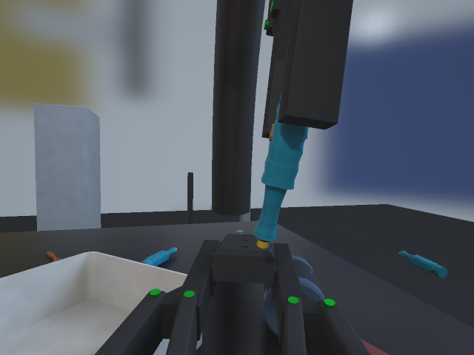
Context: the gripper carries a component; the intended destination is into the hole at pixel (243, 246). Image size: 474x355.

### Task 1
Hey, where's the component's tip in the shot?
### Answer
[262, 246]
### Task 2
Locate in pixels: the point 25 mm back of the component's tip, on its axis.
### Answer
[275, 192]
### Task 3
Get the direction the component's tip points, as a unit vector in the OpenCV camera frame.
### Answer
[-0.20, 0.95, 0.23]
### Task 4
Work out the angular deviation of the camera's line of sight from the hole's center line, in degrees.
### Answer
80
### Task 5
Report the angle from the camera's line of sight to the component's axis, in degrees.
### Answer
65
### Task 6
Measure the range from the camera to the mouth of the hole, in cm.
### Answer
16.6 cm
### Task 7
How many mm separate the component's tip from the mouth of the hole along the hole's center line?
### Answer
6.8 mm
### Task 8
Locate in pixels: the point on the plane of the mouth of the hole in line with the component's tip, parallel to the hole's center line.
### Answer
[261, 261]
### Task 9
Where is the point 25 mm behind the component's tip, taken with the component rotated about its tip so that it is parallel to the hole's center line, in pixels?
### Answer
[264, 188]
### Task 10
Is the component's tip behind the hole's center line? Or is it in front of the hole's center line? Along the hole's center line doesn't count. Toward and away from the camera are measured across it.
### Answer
In front
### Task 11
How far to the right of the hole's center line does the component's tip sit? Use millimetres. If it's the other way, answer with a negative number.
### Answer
8.8
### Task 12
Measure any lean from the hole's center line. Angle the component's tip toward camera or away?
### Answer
toward
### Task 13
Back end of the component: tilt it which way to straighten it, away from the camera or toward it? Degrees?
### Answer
Away from the camera, 16°
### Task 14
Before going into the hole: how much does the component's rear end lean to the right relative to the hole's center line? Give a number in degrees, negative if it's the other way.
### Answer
10
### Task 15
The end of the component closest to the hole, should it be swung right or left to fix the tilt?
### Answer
It should be swung right.
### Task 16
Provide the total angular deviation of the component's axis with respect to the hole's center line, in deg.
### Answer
19
